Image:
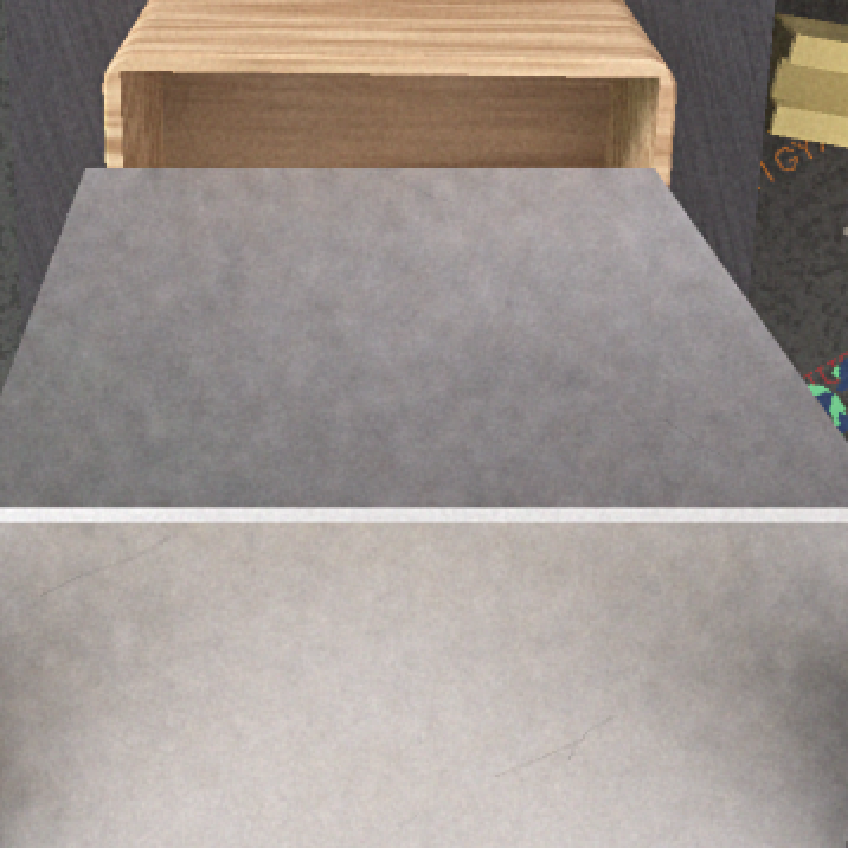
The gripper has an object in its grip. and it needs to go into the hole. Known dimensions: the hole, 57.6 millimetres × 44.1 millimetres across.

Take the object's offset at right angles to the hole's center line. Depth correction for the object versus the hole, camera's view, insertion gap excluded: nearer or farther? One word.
nearer
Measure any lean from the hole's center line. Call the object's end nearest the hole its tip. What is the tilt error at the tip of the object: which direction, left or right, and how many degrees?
Left, 2.9°
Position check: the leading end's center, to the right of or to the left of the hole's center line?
left
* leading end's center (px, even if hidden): [366, 365]
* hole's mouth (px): [384, 267]
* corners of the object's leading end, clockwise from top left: [92, 172], [646, 172], [621, 544], [105, 544]
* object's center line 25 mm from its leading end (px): [379, 475]
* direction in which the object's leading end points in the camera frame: [0.00, -0.31, 0.95]
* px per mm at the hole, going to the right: 9.0
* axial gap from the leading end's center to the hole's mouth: 16.3 mm
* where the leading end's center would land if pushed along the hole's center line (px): [367, 307]
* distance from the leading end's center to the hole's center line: 5.0 mm
